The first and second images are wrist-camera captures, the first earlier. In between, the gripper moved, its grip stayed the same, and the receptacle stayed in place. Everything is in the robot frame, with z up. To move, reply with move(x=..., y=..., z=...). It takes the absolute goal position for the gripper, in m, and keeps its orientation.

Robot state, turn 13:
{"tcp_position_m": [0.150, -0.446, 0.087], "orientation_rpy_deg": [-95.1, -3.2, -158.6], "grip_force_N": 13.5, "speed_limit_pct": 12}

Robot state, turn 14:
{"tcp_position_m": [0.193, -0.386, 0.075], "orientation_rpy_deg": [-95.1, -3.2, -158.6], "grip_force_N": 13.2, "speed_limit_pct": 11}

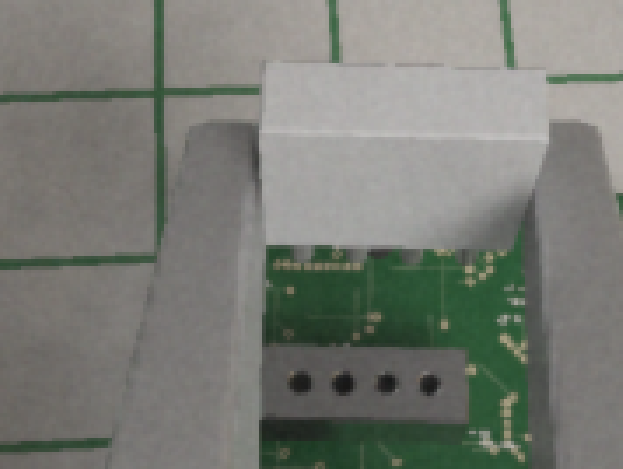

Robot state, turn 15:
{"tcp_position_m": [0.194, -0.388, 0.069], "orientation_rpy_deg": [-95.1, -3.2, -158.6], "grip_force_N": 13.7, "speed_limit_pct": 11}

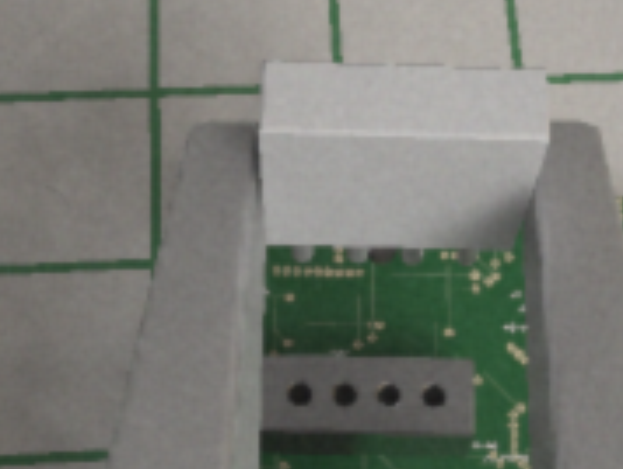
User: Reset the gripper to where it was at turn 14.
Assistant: move(x=0.193, y=-0.386, z=0.075)

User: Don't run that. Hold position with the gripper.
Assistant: move(x=0.194, y=-0.388, z=0.069)

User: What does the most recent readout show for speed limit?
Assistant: 11%
